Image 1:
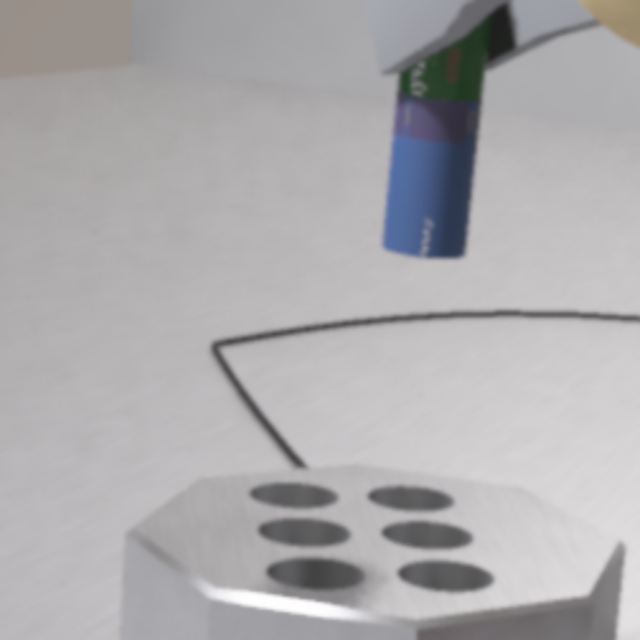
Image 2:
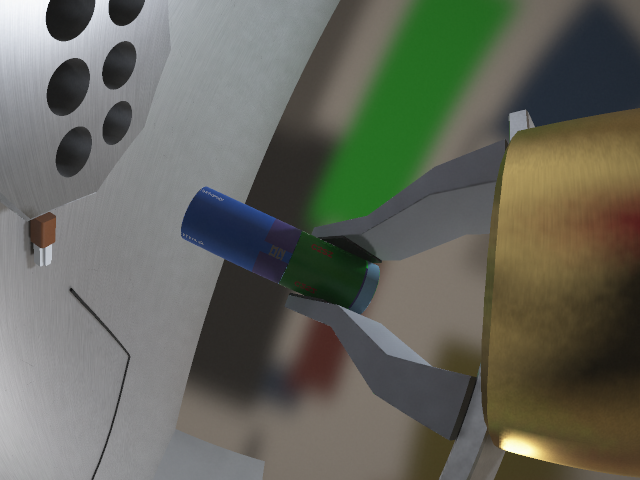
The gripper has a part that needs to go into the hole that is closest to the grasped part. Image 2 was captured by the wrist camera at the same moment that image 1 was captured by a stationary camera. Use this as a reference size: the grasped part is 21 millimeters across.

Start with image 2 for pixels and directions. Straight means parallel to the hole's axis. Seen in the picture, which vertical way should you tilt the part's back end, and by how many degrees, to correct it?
Up, 2°
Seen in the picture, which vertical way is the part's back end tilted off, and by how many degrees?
Down, 2°
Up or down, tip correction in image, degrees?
Down 2°
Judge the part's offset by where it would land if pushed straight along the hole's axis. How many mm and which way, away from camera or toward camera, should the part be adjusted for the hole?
3.9 mm toward the camera.
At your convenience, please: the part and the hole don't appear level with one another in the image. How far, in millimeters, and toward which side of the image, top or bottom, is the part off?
Toward the bottom, 2.2 mm
